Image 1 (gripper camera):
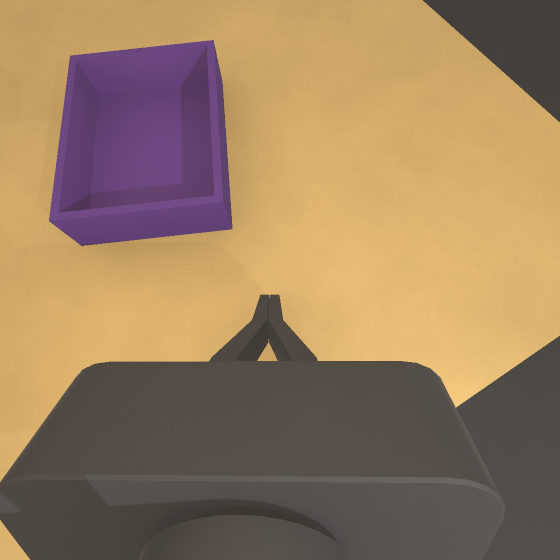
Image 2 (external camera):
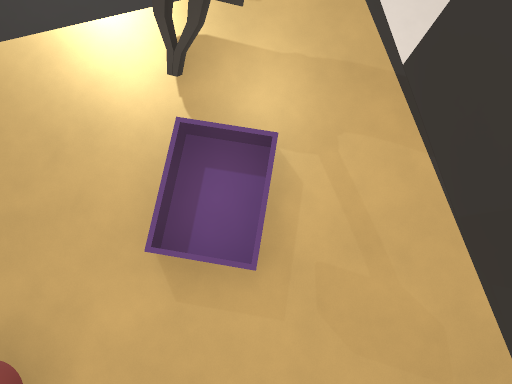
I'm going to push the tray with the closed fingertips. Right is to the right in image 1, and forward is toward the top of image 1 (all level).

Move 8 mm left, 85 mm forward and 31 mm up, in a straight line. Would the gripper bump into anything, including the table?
No.

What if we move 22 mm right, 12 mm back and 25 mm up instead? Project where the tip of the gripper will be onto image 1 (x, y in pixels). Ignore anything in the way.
(323, 317)
